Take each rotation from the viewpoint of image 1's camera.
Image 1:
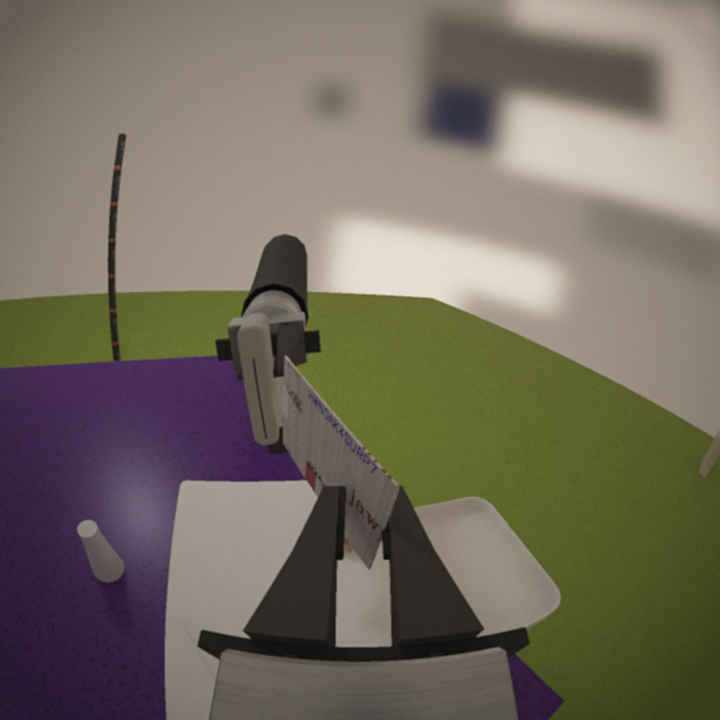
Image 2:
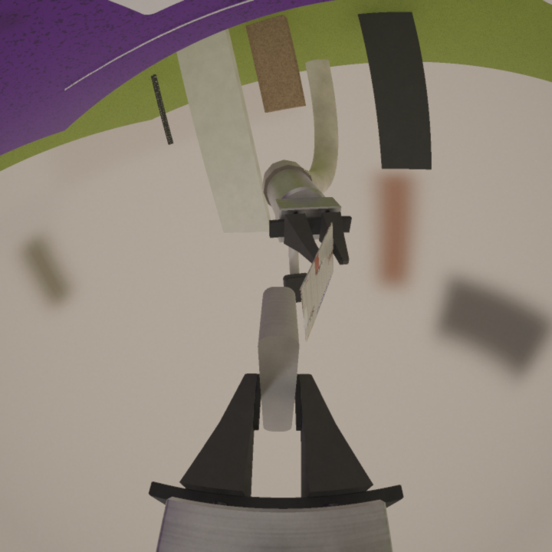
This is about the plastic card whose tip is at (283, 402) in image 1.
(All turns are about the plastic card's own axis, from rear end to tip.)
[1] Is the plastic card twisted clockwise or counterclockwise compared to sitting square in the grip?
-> clockwise
